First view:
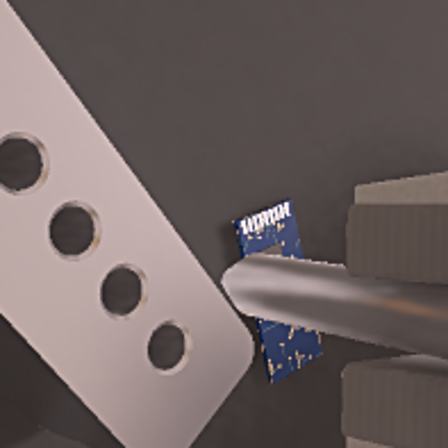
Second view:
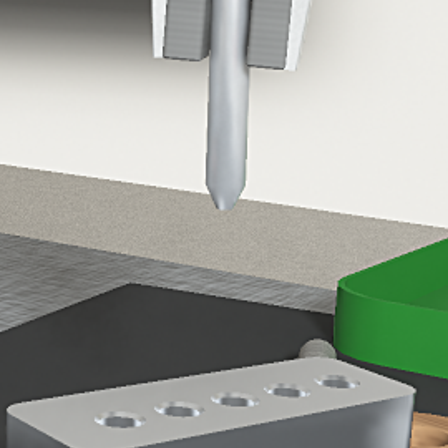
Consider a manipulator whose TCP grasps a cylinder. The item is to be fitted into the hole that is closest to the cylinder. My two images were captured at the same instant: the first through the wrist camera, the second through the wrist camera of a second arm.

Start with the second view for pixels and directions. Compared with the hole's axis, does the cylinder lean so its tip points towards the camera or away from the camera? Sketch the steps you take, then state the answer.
If it were straight, the cylinder would be seen about 81° from end-on
It's seen about 82° from end-on
Its rear end leans 82 - 81 = 1° away from the camera, so its tip points towards the camera
Final answer: Towards
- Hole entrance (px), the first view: [75, 231]
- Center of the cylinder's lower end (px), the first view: [231, 280]
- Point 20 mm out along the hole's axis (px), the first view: [141, 236]
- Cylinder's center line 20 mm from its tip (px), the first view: [331, 298]
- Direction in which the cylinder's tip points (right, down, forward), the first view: [-0.69, -0.07, 0.72]
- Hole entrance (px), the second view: [235, 399]
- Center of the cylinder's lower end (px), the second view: [224, 208]
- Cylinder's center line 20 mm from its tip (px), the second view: [227, 114]
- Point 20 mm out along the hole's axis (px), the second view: [241, 310]
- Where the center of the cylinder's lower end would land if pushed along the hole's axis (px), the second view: [212, 397]
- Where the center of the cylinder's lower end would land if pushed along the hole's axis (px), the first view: [75, 260]
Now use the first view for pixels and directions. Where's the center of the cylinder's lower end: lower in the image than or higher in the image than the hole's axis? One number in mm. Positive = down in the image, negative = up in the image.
5.0
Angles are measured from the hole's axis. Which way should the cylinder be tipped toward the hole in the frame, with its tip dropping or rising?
dropping
